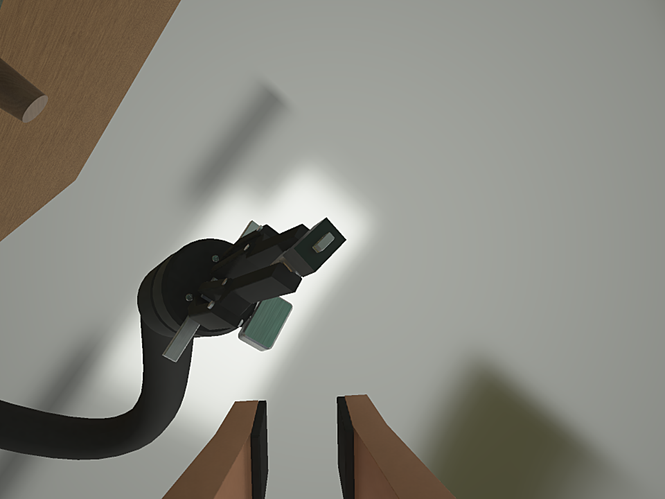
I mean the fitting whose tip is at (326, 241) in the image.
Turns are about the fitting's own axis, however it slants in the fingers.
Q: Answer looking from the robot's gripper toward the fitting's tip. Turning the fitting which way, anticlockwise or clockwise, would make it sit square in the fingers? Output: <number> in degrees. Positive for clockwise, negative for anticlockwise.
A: 15
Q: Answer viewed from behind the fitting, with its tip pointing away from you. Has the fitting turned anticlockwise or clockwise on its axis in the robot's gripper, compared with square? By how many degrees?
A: anticlockwise, 15 deg
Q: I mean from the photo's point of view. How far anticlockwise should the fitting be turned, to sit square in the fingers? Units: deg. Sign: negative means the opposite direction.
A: 15
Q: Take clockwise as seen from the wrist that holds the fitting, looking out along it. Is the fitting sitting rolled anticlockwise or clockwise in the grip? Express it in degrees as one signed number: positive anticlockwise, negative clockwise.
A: 15
